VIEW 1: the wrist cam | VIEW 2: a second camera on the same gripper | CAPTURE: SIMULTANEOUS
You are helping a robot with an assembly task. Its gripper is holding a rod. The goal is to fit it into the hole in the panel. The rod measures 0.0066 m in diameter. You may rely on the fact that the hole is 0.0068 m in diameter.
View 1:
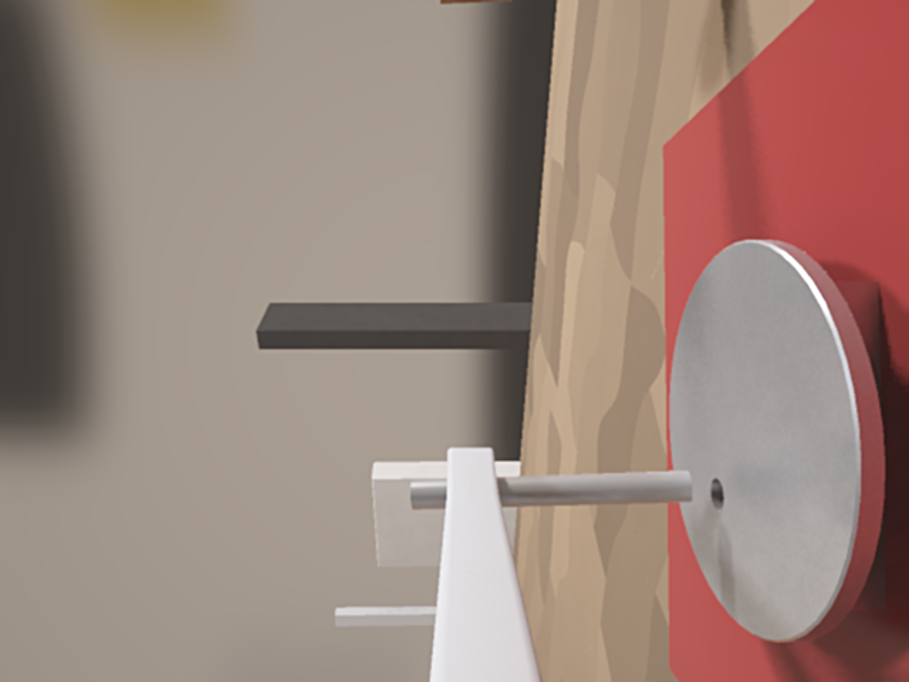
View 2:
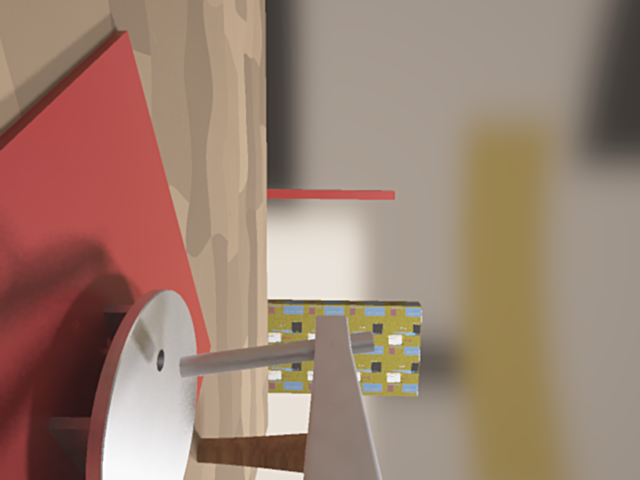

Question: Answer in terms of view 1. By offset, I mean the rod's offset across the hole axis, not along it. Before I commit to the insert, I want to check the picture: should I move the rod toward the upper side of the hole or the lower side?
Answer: Move it toward the lower side in the picture.
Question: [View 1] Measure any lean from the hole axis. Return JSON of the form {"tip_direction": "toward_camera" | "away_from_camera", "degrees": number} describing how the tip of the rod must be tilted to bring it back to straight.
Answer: {"tip_direction": "away_from_camera", "degrees": 8.9}
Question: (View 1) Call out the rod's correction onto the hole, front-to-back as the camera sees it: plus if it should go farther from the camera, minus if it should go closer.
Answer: +1.4 mm
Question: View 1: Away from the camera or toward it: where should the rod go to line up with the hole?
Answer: Away from it
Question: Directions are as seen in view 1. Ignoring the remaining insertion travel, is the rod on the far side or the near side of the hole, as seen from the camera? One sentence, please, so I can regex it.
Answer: It is on the near side.
